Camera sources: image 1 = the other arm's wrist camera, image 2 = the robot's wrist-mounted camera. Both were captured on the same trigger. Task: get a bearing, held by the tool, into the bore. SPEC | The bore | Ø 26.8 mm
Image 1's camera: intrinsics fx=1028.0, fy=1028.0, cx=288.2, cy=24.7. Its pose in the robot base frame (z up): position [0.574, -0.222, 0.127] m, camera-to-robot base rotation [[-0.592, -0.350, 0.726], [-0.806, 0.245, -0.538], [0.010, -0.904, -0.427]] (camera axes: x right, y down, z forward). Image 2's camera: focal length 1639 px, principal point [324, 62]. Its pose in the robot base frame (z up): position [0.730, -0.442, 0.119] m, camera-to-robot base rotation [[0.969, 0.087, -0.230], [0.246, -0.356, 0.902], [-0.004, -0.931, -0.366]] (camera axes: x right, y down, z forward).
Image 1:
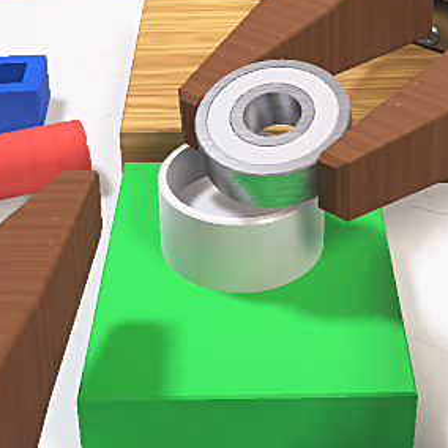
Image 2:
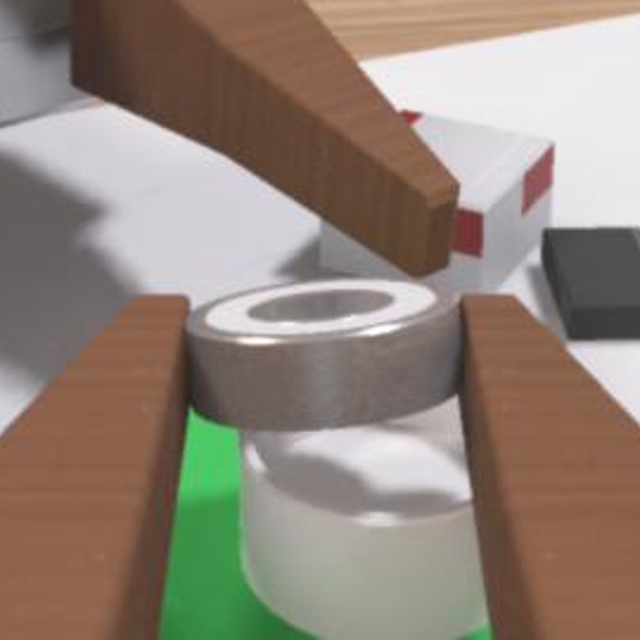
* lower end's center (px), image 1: [278, 146]
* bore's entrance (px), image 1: [242, 172]
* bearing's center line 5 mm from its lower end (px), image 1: [274, 127]
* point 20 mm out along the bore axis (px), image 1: [240, 72]
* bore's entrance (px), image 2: [386, 429]
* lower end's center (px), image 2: [328, 390]
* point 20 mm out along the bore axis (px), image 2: [388, 249]
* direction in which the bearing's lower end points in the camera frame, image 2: [0.09, 0.99, 0.06]
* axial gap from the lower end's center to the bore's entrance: 6.4 mm
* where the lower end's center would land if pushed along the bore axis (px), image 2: [328, 447]
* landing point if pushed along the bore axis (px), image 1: [278, 177]

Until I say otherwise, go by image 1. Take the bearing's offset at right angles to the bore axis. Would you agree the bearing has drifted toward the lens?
Yes

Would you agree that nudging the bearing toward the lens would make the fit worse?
Yes

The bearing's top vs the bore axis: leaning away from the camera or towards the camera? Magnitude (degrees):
17° towards

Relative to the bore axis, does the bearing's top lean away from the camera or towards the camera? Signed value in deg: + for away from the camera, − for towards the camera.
-17

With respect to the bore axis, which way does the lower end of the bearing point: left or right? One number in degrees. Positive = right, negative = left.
+8

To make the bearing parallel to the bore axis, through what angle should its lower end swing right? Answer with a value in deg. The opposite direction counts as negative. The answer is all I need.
-8
